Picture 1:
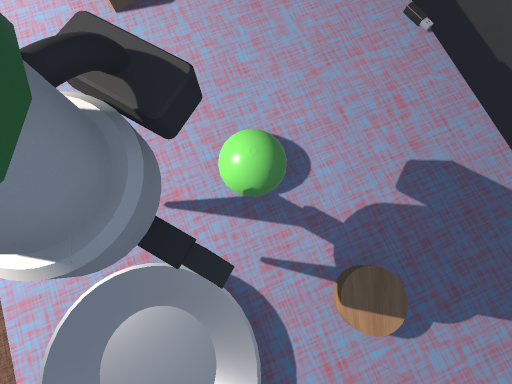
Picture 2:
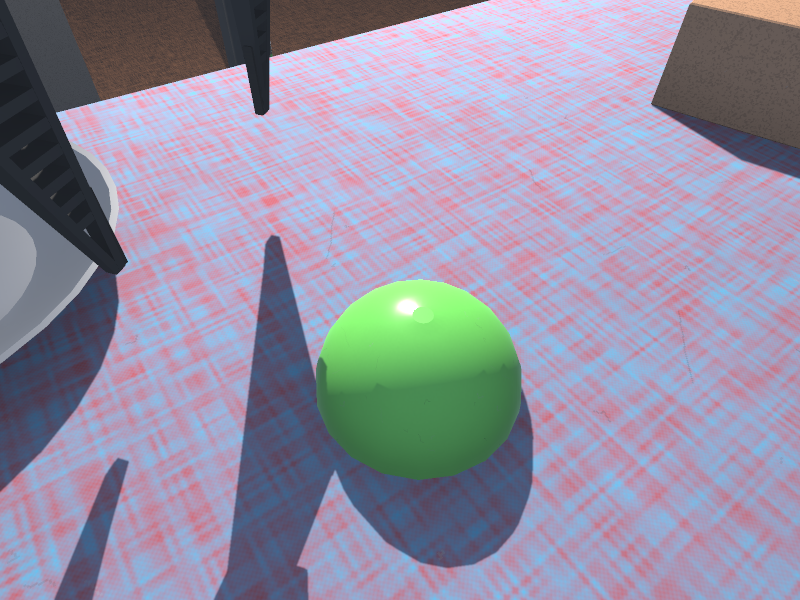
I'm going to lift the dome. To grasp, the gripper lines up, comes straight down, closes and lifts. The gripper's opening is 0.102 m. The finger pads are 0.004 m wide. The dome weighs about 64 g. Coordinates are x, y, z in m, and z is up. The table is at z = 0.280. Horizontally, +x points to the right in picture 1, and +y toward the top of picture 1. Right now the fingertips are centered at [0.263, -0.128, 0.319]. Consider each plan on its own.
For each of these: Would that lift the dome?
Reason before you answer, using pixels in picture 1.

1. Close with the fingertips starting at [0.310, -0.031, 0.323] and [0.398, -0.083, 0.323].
Open fingertips: [210, 118] and [303, 171]
Their height above the table: 0.043 m
Way in: clear.
Between the pads: nothing. They close 0.006 m short of it.
Answer: No

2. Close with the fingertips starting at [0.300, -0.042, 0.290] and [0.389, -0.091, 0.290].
Open fingertips: [204, 143] and [289, 188]
Their height above the table: 0.010 m
Way in: clear.
The fingers overlap it by 0.026 m from their tips.
Width at the pads: 0.068 m
Once gripped, the pads press on it about 25° from head-on.
Weight: about 64 g
Center of mass: [252, 159], 0.008 m horizontally from the middle of where it's gripped
The pads can hold that.
Answer: Yes
